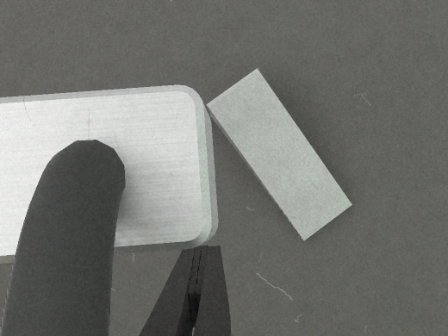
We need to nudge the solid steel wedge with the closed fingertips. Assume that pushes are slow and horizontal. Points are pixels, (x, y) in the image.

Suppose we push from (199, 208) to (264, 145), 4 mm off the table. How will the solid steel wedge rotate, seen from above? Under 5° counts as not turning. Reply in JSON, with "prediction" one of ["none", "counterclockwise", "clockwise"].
{"prediction": "none"}
